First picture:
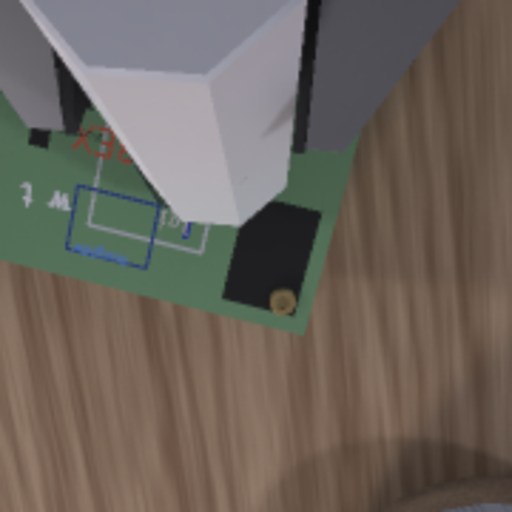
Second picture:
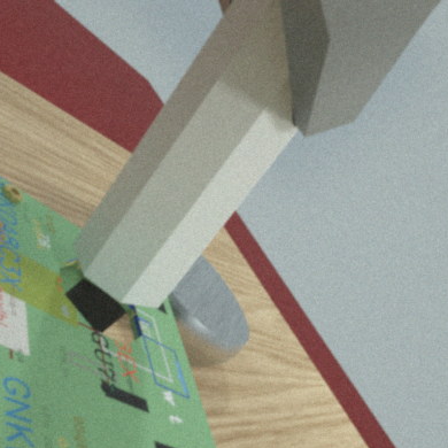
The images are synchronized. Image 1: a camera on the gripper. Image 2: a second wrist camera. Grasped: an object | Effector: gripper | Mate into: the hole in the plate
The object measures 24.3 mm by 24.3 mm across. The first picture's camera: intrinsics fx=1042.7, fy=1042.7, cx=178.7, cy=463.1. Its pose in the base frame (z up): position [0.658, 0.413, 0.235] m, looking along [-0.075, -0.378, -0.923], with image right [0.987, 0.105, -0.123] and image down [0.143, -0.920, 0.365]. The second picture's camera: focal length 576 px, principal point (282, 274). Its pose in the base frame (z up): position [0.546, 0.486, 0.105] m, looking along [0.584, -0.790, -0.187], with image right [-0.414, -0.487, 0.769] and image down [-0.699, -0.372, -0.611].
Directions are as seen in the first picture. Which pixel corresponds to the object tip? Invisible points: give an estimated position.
(218, 151)
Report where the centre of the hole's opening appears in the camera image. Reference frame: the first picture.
(201, 143)
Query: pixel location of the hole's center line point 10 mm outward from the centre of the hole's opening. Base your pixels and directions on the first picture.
(195, 148)
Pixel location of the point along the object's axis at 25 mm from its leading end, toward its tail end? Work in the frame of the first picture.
(210, 120)
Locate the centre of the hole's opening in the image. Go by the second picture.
(102, 300)
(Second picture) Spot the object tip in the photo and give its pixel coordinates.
(123, 270)
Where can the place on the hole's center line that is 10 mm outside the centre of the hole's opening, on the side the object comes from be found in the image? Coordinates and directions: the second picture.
(132, 274)
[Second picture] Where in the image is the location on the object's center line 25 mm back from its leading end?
(179, 192)
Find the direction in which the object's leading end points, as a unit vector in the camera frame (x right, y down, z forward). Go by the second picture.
[-0.61, 0.69, 0.39]
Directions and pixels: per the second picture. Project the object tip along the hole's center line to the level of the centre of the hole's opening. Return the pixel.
(99, 289)
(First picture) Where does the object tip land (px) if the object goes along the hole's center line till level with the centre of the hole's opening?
(221, 148)
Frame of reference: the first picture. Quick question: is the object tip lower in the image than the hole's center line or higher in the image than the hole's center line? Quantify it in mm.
0.7 mm lower
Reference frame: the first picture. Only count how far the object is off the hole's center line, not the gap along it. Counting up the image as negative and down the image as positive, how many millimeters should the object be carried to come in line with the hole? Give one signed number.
-0.7 mm
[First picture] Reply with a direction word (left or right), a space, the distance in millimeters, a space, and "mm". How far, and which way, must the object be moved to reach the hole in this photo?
left 3.6 mm
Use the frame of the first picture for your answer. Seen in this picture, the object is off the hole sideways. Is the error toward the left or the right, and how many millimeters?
Toward the right, 3.6 mm
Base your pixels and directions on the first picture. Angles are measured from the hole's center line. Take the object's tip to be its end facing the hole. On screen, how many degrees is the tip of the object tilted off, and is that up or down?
15.2°, down
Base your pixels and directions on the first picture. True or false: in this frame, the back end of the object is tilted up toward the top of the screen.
True
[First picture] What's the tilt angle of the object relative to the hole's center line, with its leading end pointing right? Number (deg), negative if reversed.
-2.0
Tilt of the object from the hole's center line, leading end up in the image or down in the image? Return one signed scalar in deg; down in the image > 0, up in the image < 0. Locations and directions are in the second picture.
11.4
